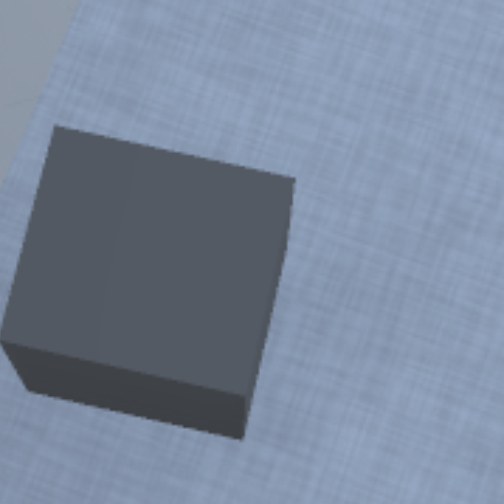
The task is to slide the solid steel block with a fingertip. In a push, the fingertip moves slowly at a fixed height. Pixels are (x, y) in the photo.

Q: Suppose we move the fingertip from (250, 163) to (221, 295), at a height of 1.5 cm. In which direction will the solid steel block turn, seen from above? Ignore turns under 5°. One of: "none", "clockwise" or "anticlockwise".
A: clockwise
